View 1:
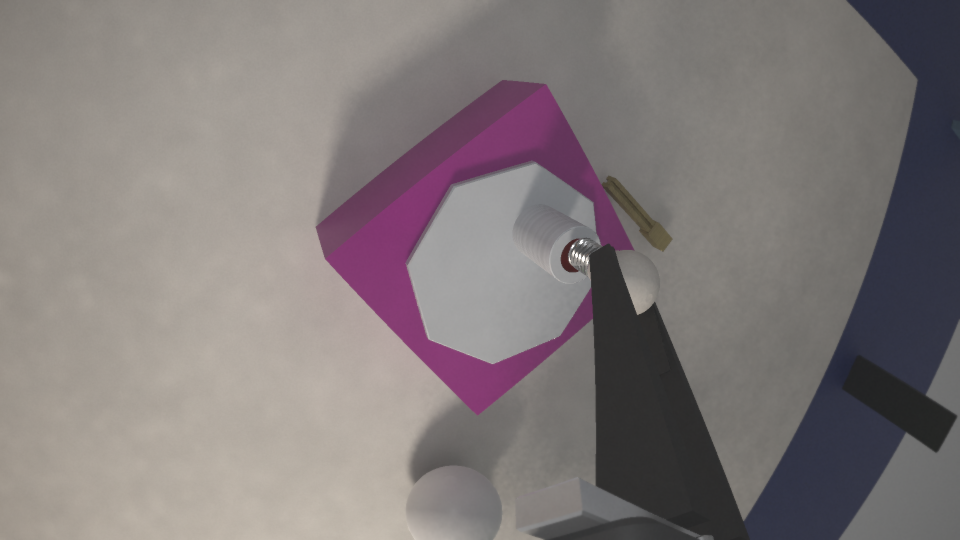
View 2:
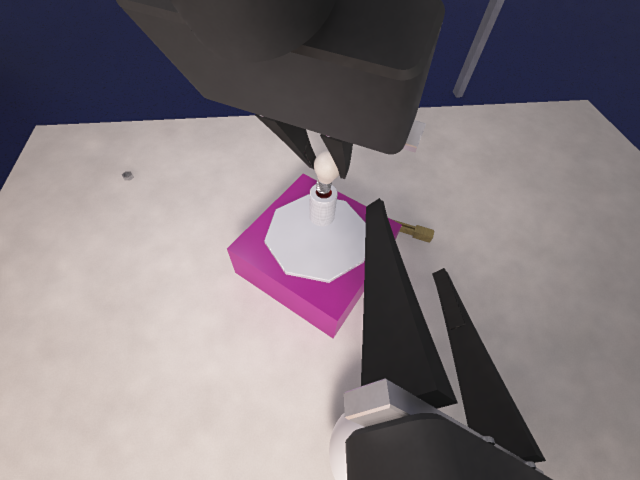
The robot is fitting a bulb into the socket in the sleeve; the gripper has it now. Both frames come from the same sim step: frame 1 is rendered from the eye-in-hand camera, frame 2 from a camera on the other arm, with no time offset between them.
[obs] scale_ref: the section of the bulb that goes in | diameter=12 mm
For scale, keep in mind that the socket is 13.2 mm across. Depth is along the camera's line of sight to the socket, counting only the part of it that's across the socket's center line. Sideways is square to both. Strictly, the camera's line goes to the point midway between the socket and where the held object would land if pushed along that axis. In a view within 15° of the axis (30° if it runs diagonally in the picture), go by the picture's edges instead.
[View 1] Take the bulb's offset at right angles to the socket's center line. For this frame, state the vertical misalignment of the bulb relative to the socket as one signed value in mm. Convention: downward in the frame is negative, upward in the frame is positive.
+2.0 mm
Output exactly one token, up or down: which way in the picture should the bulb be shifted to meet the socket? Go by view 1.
down
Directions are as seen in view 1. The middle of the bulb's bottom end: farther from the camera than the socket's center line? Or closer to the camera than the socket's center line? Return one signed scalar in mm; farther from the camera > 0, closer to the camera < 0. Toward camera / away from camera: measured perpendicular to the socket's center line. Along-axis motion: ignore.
-1.2
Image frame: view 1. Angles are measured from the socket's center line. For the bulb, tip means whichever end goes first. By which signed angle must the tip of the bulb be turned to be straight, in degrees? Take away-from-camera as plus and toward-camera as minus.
+6.4°
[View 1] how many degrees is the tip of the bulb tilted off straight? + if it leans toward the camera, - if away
+6.4°
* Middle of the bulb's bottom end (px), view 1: [580, 252]
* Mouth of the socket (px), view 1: [576, 255]
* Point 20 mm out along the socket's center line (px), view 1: [607, 276]
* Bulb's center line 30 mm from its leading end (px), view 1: [636, 289]
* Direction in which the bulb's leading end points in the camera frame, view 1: [-0.45, -0.42, 0.79]
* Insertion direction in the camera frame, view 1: [-0.37, -0.36, 0.85]
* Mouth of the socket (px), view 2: [323, 192]
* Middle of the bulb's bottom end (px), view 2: [323, 188]
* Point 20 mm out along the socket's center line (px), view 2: [325, 174]
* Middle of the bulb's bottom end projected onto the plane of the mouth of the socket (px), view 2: [322, 190]
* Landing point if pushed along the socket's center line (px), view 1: [577, 249]
